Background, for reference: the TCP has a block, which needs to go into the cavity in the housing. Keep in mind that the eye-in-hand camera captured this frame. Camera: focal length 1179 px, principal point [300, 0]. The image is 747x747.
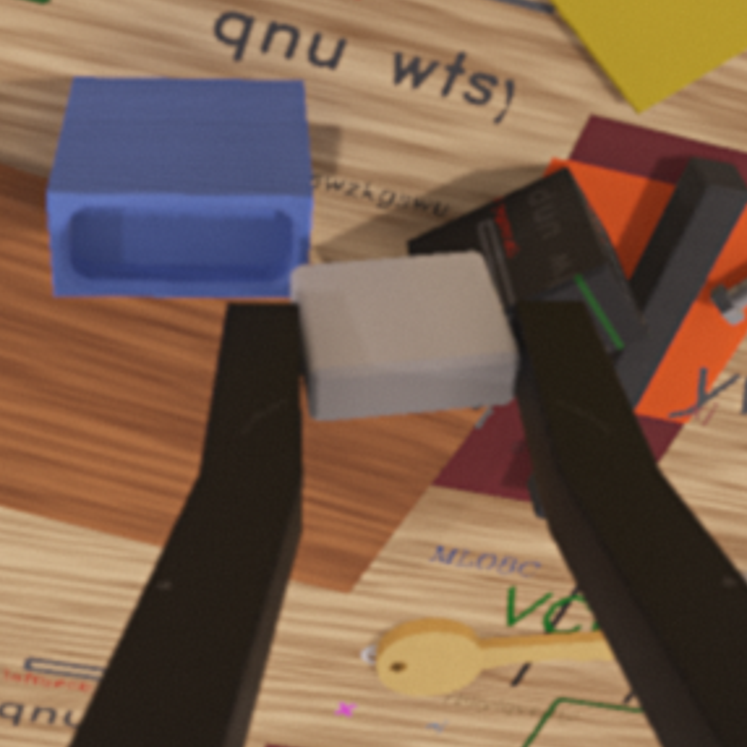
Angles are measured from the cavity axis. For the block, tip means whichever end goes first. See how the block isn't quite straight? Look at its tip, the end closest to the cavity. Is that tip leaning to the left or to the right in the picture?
Left
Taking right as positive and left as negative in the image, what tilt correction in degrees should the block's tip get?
5°
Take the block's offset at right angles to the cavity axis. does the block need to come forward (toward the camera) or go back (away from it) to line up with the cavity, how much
forward, 5.2 mm
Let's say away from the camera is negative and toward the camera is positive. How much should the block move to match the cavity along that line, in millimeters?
+5.2 mm
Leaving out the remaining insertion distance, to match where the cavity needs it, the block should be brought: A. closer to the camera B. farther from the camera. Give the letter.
A
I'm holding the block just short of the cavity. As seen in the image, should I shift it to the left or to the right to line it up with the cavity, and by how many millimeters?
To the left, 28.6 mm
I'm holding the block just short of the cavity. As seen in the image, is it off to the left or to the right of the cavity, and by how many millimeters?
To the right, 28.6 mm
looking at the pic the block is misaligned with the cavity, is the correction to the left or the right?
to the left
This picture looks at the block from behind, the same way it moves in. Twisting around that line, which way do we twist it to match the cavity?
Clockwise.
